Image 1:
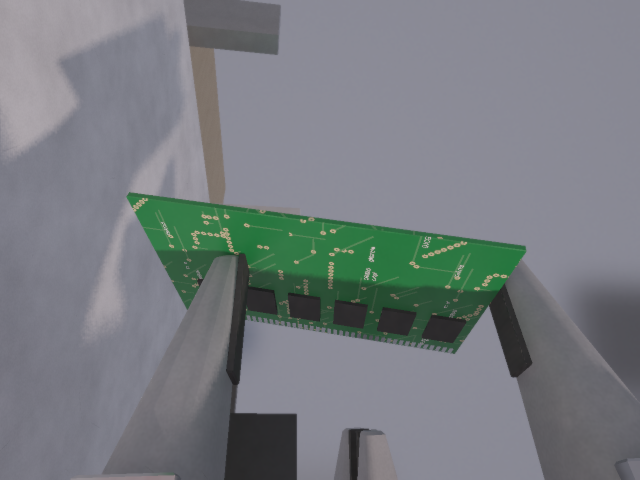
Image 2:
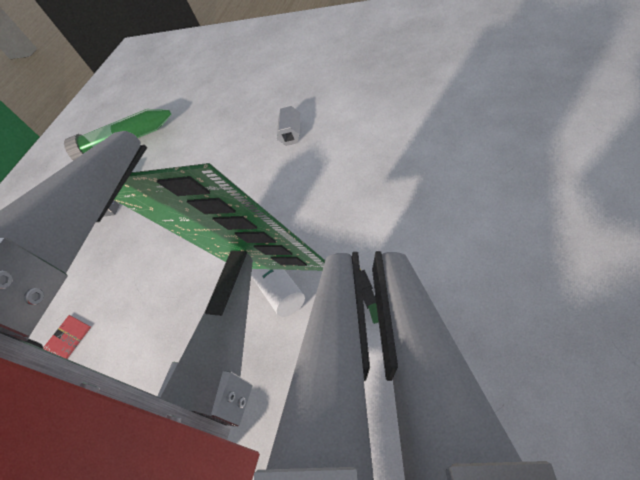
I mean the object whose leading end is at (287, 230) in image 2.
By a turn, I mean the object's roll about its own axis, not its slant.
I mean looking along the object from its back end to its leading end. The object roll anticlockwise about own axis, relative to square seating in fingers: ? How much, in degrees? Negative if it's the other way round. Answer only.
-11
